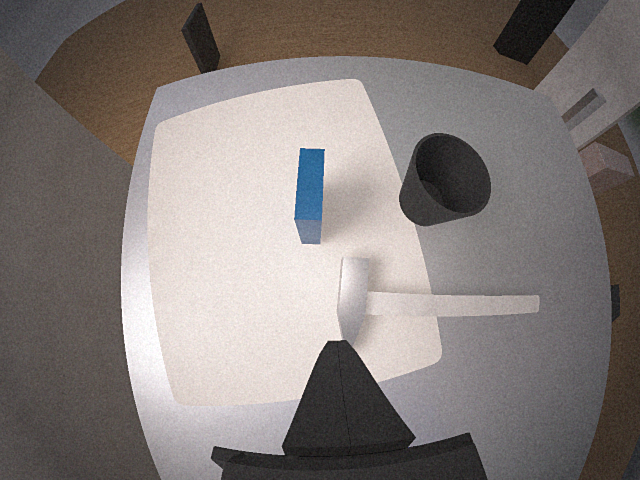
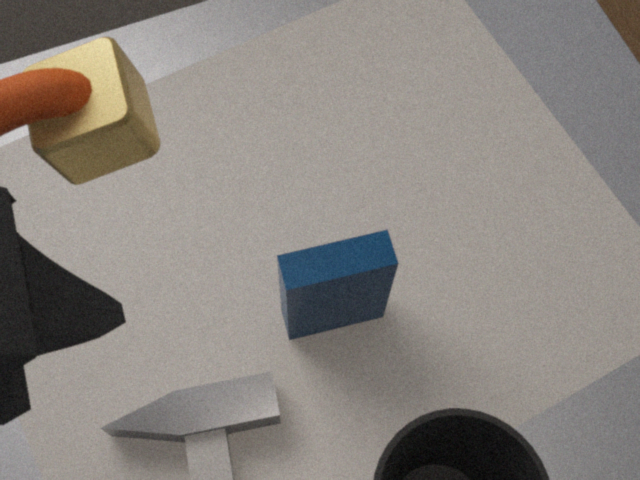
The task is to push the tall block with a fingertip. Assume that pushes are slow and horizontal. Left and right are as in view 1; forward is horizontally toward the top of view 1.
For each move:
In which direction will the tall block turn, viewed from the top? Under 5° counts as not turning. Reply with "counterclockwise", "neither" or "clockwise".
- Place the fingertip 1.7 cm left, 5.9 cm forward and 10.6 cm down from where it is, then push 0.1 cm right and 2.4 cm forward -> neither
